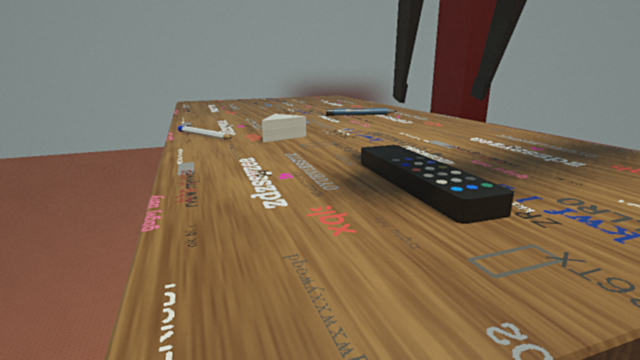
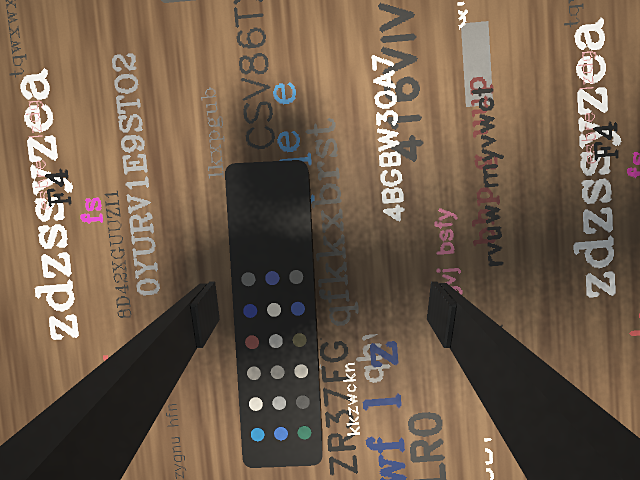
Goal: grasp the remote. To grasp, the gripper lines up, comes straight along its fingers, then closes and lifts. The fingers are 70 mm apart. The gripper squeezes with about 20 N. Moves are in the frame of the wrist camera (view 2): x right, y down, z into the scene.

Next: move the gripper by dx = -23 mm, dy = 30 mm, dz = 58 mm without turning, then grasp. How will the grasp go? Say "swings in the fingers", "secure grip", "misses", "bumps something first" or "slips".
secure grip
